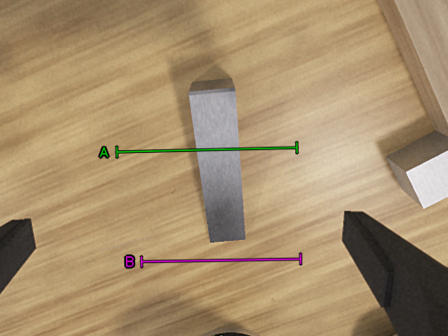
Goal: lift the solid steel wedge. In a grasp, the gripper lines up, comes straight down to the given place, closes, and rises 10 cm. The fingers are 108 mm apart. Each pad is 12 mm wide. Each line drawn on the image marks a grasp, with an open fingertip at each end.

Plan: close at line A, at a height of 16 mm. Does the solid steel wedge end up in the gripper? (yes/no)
yes
